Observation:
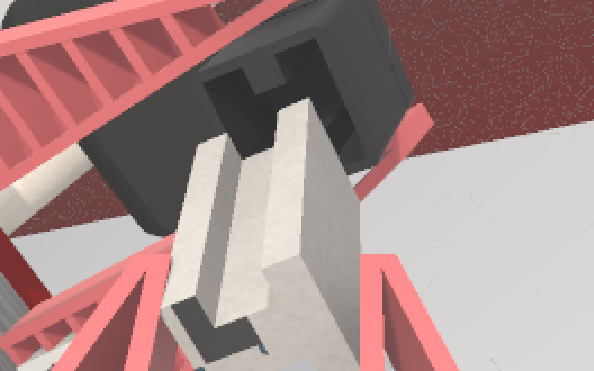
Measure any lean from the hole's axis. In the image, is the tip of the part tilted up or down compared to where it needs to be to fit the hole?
up

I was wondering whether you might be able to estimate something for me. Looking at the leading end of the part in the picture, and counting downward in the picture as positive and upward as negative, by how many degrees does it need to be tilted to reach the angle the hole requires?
+3°

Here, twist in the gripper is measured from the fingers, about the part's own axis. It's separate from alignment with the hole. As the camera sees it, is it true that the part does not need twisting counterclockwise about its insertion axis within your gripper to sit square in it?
Yes

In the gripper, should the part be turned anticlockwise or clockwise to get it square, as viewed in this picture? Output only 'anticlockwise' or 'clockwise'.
clockwise

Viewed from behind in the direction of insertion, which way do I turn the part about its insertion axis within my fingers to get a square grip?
Clockwise

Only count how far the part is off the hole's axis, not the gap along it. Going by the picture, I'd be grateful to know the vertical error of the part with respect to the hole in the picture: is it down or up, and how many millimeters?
Down, 1.9 mm

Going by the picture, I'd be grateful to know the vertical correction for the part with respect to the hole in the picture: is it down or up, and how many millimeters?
Up, 1.9 mm

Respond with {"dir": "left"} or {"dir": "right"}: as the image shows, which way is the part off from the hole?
{"dir": "right"}

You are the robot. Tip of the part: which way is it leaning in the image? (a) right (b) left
b
